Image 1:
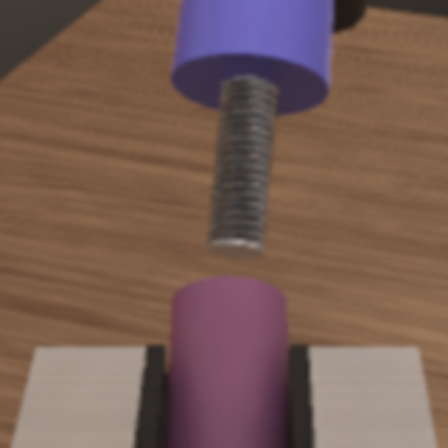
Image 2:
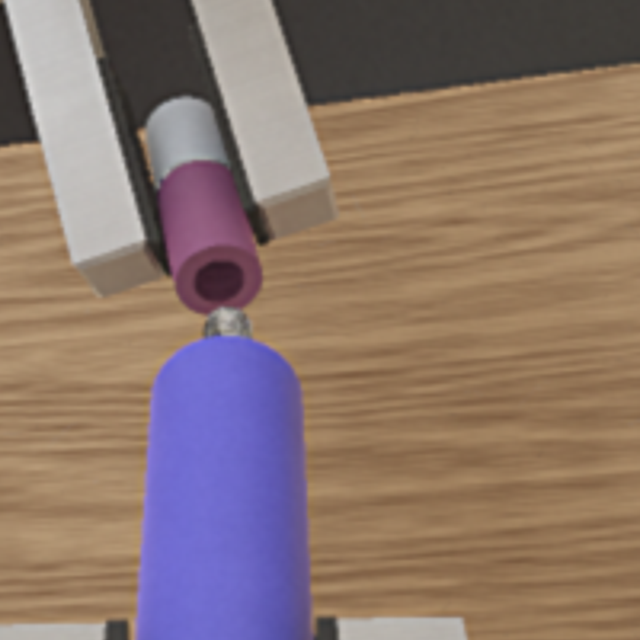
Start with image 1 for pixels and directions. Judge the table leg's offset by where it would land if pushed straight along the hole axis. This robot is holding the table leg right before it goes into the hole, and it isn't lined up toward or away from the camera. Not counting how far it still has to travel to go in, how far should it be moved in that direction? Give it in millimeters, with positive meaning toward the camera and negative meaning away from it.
+2.5 mm

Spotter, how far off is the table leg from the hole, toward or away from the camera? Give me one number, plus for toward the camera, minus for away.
-2.5 mm

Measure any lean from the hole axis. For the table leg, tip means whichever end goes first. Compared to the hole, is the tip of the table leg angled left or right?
Left.

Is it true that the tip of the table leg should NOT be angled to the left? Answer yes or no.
yes

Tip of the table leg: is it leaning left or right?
Left.

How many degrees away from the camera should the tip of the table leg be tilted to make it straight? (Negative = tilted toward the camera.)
-14.9°

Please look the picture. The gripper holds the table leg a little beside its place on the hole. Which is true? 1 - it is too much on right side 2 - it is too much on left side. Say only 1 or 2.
1

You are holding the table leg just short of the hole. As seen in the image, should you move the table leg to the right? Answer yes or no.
No

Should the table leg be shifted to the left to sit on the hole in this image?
Yes
